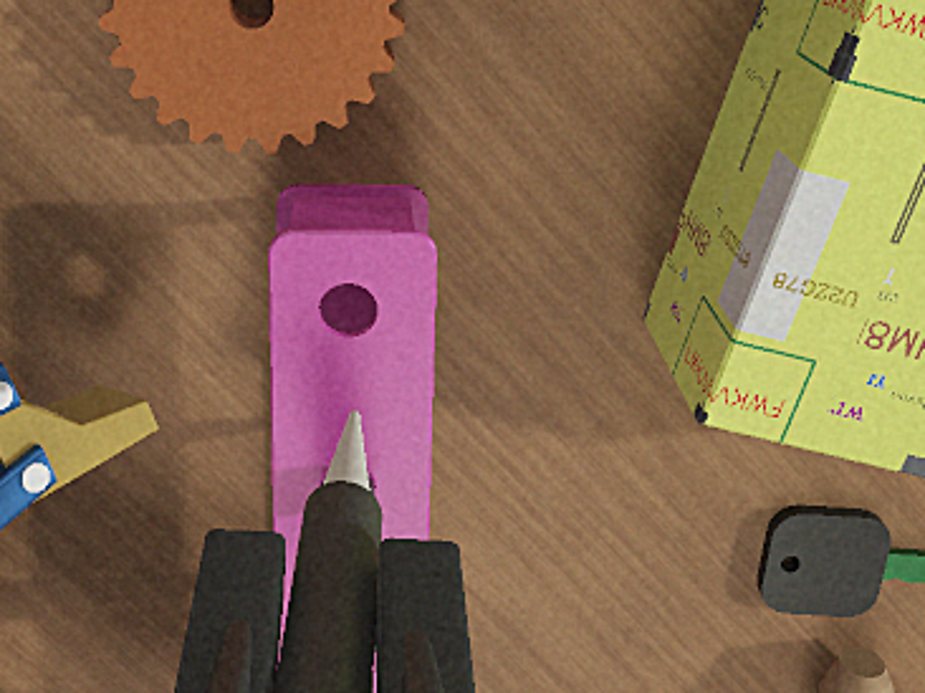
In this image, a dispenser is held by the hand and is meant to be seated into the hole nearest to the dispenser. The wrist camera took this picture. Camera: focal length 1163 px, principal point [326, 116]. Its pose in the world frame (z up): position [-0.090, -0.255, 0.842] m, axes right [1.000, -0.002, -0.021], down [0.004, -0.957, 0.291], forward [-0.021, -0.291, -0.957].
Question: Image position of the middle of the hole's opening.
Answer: [348, 310]

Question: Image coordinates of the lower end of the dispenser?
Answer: [354, 414]

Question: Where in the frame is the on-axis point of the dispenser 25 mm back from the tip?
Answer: [342, 523]

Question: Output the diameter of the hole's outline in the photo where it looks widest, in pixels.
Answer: 59

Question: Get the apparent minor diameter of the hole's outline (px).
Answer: 54

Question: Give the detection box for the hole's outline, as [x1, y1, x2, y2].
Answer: [318, 283, 377, 337]

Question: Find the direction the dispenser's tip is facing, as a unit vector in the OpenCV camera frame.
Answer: [0.08, -0.29, 0.95]

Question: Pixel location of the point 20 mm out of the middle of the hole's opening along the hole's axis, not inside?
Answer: [348, 368]

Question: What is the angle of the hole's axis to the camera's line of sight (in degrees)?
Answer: 26

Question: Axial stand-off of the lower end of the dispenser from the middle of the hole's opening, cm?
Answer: 3.53 cm

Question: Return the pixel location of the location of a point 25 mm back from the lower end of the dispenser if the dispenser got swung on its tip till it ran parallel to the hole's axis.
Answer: [354, 523]

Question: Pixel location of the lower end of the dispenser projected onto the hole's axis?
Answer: [347, 421]

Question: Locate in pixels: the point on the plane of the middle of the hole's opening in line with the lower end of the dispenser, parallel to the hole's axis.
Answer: [354, 305]

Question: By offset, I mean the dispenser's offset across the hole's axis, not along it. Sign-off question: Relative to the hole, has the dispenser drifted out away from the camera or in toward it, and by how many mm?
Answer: In toward the camera, 1.0 mm

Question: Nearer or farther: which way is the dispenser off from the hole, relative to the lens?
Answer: Nearer

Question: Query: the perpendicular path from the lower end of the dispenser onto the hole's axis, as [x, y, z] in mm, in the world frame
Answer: [-1.0, -1.0, 0.0]

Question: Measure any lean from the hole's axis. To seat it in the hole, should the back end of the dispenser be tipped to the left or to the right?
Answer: right

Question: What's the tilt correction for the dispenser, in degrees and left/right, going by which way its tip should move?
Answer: 4° left

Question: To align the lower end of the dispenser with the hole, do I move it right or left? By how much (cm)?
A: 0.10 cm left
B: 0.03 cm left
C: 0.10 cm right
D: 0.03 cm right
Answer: A

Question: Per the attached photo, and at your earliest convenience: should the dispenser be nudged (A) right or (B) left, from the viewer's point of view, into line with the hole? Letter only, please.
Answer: B

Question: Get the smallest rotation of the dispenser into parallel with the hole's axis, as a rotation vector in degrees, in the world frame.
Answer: [0, 4, 0]

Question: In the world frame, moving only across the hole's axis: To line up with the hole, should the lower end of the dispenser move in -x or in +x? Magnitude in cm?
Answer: 0.10 cm -x
